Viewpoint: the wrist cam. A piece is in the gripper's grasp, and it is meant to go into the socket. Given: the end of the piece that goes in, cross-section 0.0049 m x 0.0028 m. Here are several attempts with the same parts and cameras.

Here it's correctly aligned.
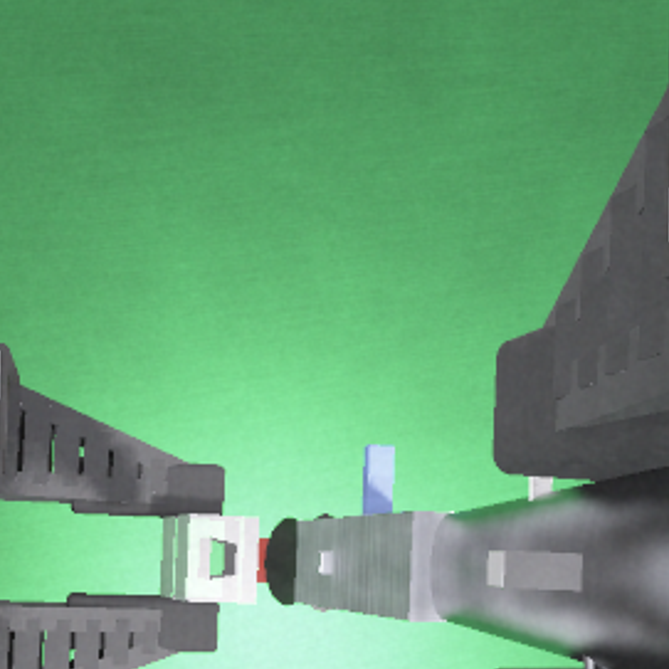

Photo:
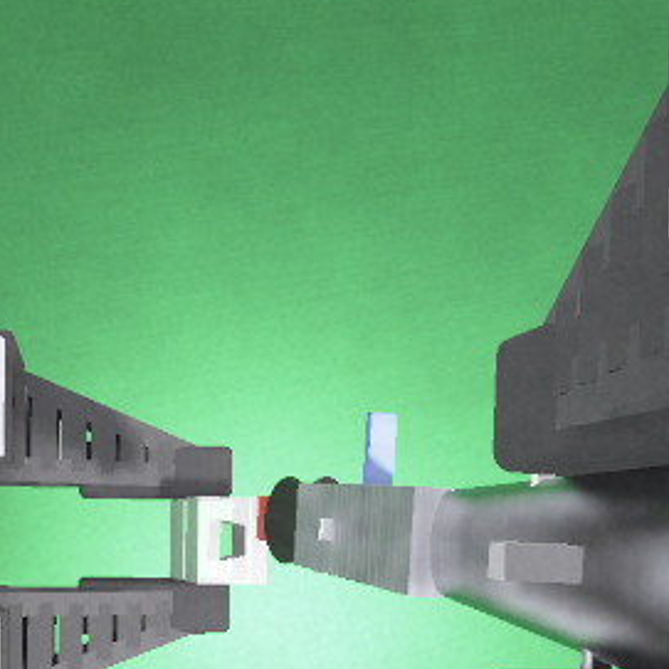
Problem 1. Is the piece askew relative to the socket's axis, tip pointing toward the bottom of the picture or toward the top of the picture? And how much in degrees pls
up, 2.5°
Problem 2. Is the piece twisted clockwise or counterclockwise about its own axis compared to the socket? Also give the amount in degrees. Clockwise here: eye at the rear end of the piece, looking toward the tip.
clockwise, 1.8°
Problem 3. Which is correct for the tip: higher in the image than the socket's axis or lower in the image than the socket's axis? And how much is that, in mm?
higher, 3 mm
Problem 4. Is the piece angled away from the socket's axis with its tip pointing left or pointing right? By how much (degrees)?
left, 0.1°

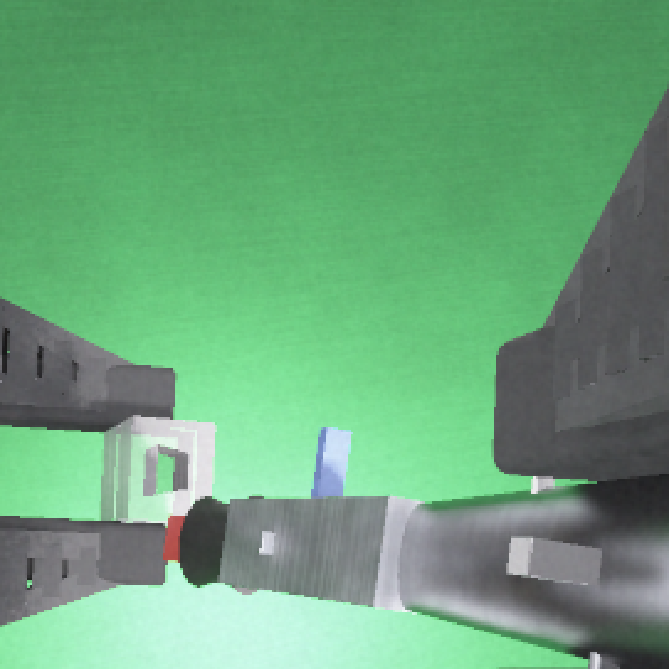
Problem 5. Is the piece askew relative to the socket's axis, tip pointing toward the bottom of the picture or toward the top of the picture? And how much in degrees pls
up, 1.4°
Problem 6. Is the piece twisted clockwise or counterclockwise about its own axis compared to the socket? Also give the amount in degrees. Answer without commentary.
clockwise, 5.4°
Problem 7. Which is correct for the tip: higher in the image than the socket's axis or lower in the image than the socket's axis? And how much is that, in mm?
lower, 8 mm
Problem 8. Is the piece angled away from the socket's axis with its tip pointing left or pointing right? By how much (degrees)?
left, 6.7°
